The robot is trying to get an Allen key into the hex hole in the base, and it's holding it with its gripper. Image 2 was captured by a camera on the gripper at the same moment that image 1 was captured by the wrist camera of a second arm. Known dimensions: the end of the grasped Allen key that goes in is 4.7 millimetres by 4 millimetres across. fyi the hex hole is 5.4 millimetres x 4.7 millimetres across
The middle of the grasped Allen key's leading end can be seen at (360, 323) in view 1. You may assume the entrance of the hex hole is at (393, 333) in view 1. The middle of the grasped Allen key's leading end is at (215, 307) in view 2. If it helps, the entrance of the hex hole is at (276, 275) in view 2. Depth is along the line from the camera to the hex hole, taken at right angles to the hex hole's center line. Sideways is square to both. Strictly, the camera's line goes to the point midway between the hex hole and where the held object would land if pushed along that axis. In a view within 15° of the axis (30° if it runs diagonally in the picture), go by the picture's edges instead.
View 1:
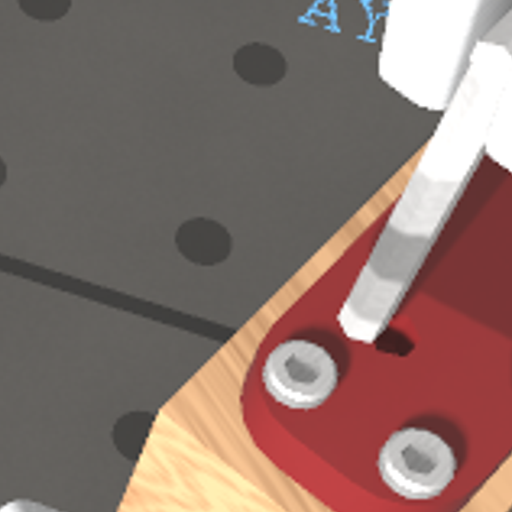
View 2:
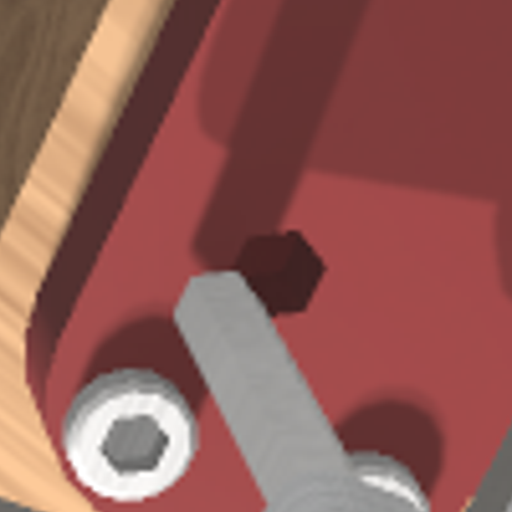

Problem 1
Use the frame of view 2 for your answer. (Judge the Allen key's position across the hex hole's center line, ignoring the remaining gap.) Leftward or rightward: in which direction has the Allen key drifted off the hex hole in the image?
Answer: Leftward
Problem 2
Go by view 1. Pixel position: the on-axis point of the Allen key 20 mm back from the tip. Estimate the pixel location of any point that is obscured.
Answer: (420, 215)
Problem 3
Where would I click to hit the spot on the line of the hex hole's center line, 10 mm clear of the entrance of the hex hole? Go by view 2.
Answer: (321, 352)
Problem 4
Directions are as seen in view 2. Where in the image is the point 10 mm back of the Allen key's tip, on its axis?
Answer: (258, 386)
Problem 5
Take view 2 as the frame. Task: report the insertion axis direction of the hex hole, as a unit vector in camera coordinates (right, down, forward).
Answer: [-0.05, -0.34, 0.94]
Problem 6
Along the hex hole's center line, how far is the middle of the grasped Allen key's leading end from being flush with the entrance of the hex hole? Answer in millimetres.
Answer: 1.5 mm
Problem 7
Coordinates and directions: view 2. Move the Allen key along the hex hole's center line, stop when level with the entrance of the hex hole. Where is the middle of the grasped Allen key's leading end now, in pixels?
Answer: (210, 296)
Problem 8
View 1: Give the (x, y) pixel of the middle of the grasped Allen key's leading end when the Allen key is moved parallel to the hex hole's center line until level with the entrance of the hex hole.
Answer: (356, 331)
